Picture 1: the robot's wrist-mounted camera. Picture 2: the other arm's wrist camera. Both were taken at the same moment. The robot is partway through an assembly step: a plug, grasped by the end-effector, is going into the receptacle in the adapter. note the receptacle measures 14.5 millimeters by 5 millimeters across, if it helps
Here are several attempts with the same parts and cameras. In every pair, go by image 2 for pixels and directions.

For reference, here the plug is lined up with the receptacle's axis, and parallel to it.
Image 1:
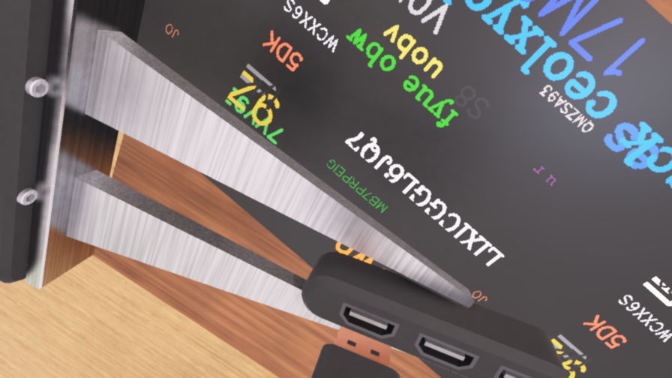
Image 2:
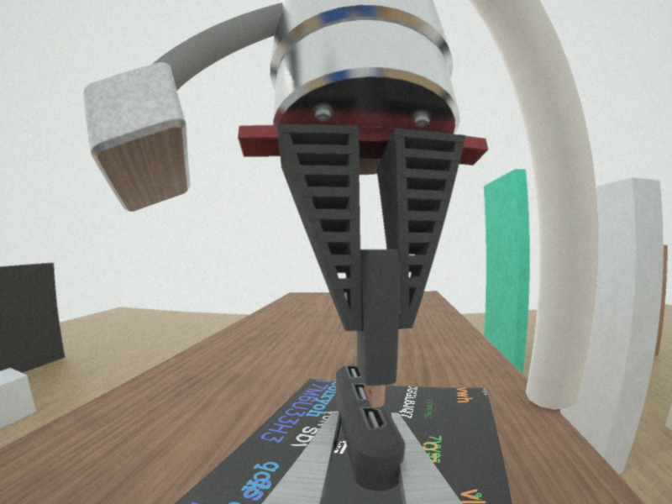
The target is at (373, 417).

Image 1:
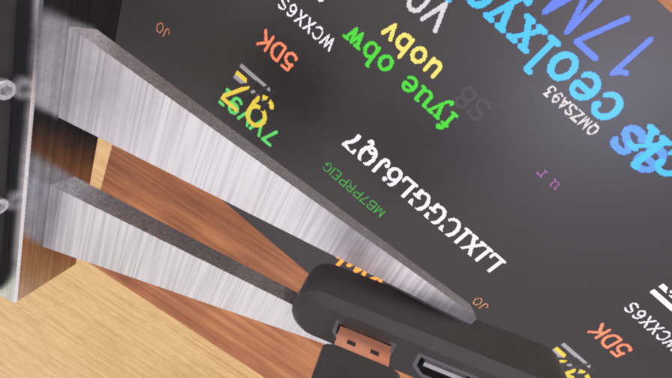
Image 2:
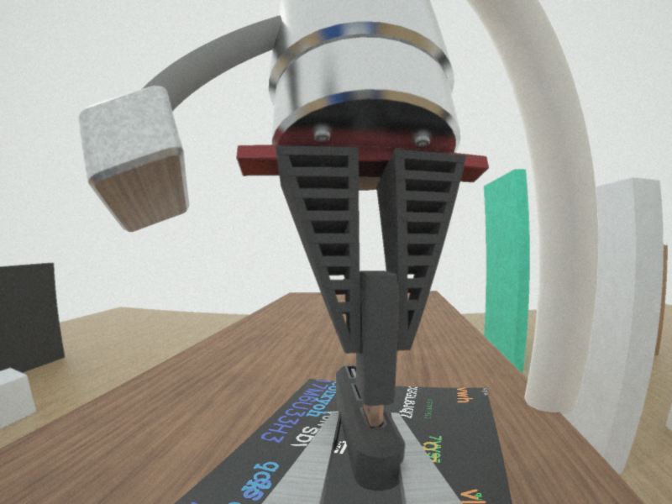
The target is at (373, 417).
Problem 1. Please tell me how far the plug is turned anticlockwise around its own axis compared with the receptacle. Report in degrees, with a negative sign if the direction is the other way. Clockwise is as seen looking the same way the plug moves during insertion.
0

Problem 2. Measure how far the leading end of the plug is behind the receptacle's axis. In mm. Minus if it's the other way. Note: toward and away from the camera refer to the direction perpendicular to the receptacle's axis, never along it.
0.2

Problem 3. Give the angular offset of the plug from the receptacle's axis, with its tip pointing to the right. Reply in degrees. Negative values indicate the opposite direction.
0

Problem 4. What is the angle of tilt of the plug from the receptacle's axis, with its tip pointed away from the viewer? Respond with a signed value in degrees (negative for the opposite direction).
0

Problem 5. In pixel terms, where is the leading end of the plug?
(373, 416)

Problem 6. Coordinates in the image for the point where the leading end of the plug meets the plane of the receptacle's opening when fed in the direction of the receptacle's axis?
(373, 417)

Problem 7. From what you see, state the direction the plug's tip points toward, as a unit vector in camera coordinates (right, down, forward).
[0.00, 1.00, 0.02]

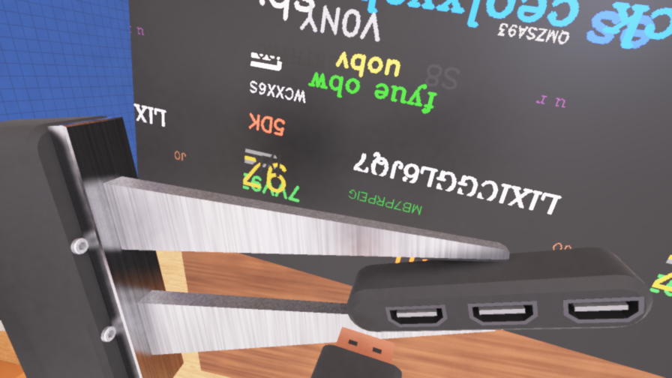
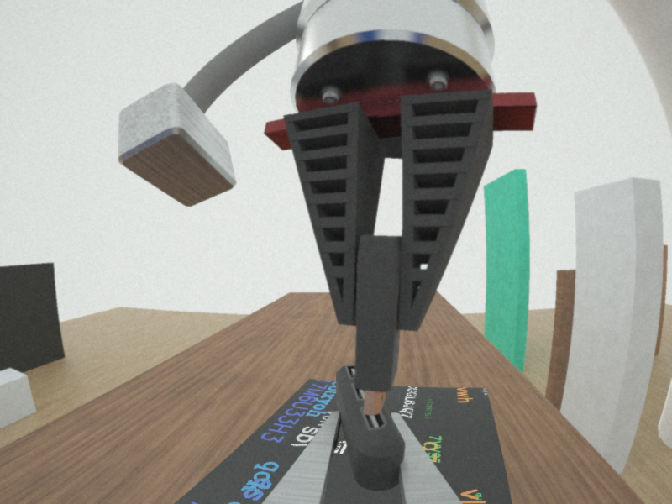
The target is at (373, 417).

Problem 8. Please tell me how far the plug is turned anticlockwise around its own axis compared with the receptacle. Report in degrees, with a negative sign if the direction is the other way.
-22

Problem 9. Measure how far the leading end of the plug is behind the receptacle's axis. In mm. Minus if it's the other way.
-12.5

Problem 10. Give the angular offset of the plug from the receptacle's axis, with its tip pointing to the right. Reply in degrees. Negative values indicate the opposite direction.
-1

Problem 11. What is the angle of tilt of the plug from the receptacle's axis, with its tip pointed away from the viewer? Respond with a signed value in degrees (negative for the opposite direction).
2

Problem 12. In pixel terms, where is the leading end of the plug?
(375, 404)

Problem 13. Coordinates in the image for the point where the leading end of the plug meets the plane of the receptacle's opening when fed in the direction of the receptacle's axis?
(374, 436)

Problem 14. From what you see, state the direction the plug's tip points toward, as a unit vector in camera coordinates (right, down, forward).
[-0.01, 1.00, 0.06]

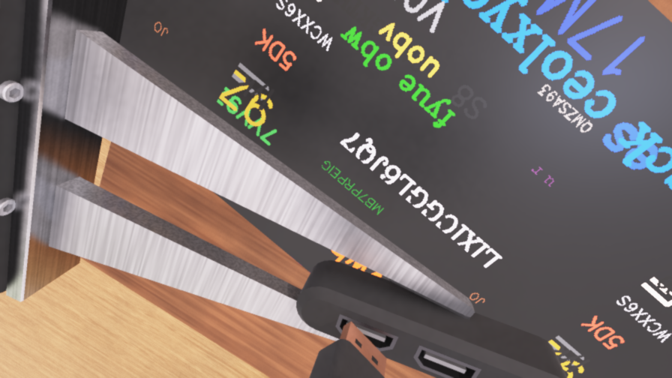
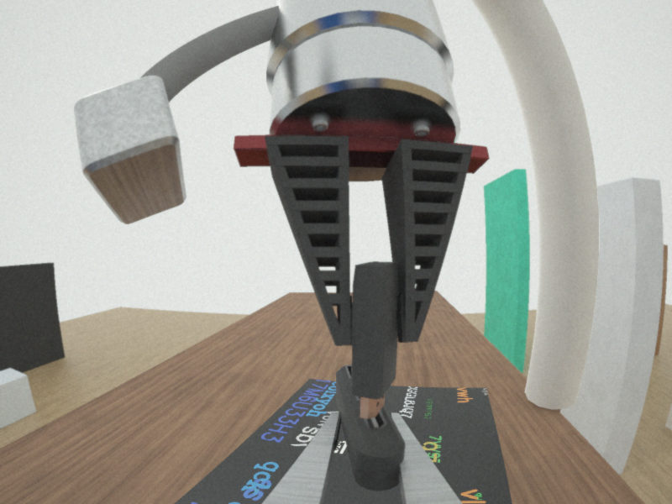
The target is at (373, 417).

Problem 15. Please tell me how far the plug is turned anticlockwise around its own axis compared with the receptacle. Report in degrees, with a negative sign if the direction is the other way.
-30

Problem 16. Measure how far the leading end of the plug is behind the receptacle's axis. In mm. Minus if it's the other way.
-0.2

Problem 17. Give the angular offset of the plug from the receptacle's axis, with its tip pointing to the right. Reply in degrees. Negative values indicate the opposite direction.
0

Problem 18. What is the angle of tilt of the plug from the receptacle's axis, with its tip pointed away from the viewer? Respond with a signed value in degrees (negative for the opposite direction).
1

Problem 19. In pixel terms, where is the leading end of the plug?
(373, 409)

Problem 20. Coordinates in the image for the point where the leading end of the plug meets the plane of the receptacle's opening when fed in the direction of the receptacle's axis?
(373, 417)

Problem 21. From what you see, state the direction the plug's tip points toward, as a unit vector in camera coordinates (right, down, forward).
[0.00, 1.00, 0.04]

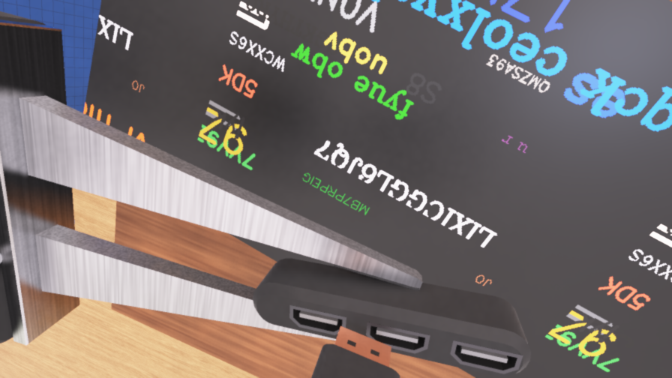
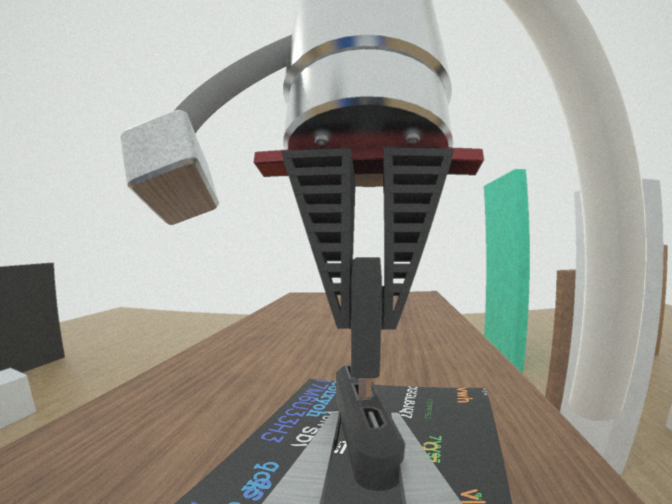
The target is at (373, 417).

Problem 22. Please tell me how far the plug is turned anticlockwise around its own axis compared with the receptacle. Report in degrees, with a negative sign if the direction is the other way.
-13

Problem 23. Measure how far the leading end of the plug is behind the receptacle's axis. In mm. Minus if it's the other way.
13.6

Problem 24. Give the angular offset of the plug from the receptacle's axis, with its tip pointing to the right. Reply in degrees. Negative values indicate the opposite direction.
0

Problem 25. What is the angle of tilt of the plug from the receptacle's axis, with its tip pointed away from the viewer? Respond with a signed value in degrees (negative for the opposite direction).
0

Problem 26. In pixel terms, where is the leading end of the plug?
(365, 390)

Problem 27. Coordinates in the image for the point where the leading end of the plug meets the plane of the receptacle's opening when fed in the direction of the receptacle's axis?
(365, 400)

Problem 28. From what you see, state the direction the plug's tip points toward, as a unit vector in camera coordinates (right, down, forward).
[0.00, 1.00, 0.03]
